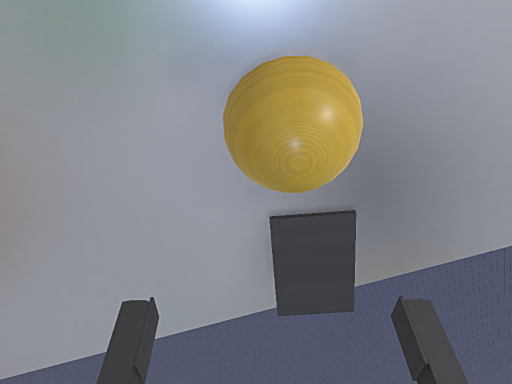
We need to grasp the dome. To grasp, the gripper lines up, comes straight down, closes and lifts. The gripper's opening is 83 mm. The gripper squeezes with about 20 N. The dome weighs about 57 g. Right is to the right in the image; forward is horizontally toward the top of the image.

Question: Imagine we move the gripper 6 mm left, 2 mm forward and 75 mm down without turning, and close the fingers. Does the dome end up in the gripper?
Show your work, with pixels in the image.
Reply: Open fingertips: (173, 174) and (337, 175)
Their height above the table: 21 mm
Way in: a finger hits the dome at (341, 169).
Answer: No.

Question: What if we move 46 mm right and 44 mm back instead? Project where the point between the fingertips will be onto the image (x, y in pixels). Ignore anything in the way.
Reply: (380, 363)

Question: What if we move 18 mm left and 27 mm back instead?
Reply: (228, 346)

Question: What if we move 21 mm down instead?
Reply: (273, 260)

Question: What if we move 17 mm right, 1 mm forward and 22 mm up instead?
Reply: (338, 367)

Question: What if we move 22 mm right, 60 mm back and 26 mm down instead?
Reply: (312, 328)

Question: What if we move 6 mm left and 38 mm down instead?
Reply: (257, 229)

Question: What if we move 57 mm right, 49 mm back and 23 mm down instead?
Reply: (387, 319)
